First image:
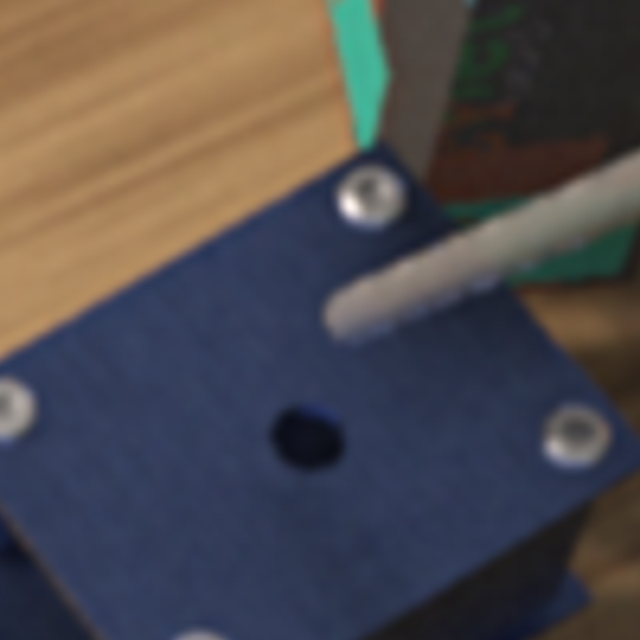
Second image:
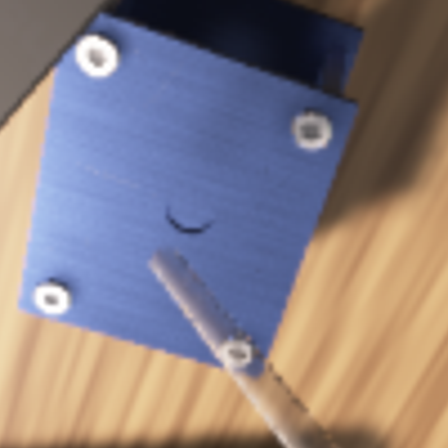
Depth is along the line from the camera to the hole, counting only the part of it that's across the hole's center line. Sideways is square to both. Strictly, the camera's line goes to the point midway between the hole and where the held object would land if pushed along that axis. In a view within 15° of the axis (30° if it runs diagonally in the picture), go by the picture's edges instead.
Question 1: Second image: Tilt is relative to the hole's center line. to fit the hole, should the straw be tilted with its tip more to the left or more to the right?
right
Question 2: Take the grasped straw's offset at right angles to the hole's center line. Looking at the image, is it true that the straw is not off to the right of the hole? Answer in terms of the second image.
Yes
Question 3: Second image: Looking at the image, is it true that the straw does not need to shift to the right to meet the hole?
No
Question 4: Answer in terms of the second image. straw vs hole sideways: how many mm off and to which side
1.0 mm, left
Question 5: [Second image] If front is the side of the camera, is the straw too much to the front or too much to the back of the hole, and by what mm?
Too much to the front, 2.2 mm.
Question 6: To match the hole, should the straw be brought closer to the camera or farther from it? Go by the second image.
Farther
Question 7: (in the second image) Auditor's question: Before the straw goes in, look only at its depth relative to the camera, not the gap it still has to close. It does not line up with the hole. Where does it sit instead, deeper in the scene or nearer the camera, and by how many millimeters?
Nearer the camera, 2.2 mm
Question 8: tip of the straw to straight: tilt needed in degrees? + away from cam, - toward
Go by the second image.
-15°
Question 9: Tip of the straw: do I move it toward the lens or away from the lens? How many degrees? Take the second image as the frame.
Toward the lens, 15°
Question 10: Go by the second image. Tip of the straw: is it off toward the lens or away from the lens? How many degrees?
Away from the lens, 15°
